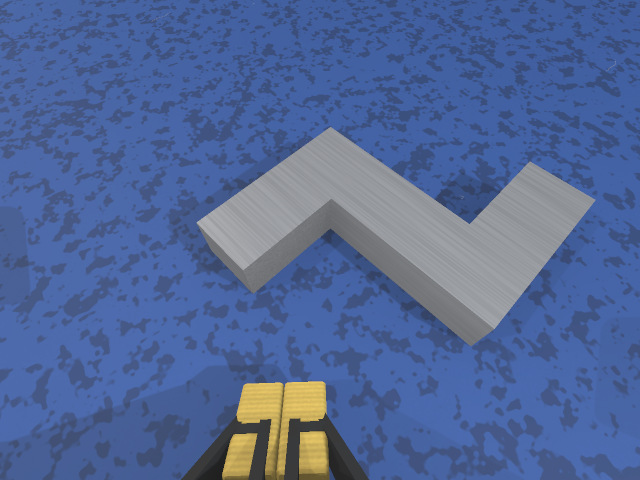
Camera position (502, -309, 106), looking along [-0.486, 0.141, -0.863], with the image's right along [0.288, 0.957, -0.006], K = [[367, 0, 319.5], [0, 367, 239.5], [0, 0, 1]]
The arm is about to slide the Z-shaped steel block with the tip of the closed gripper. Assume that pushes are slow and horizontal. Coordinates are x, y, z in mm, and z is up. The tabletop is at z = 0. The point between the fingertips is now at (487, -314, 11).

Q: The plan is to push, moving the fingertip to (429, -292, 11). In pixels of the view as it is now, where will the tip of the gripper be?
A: (307, 190)

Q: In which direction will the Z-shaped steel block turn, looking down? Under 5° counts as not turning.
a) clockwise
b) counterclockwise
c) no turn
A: a

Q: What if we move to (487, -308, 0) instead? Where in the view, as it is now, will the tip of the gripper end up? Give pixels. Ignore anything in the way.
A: (309, 391)

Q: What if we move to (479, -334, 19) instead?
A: (186, 381)
